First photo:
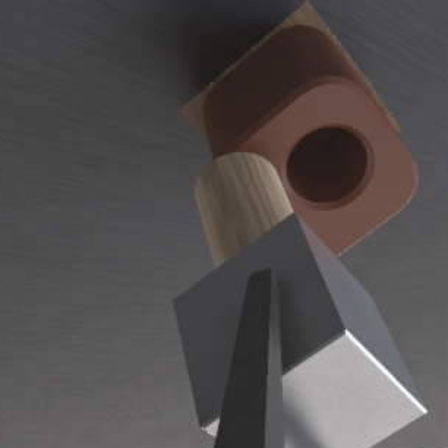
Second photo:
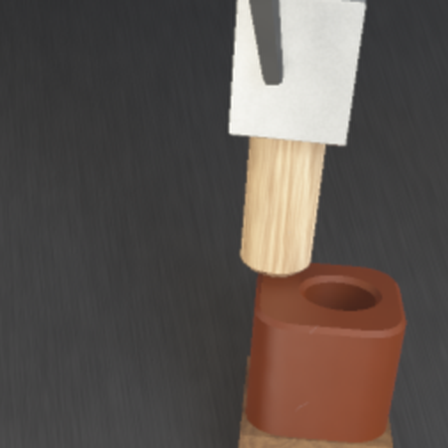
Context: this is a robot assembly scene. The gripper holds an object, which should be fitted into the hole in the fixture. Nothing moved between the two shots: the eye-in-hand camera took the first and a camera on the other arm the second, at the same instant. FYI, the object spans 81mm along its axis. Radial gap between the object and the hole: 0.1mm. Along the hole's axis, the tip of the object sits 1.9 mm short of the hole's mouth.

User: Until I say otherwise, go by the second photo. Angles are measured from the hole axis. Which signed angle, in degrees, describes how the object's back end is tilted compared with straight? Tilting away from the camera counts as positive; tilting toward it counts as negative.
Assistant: -4°
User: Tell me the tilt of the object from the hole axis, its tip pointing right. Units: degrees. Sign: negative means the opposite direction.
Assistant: -1
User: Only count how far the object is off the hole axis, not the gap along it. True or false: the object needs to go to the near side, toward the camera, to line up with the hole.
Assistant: True
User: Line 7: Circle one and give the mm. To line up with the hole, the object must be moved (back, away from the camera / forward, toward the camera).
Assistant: Forward, toward the camera, 12.8 mm
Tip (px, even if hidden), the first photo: [236, 185]
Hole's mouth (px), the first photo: [328, 169]
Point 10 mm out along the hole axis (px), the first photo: [337, 188]
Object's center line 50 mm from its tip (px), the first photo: [281, 312]
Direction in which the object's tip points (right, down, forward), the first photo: [-0.25, -0.69, 0.68]
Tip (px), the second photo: [274, 262]
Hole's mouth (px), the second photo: [340, 292]
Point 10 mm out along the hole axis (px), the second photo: [344, 261]
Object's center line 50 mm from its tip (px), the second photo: [291, 102]
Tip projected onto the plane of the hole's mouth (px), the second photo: [274, 268]
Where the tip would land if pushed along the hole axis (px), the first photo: [235, 182]
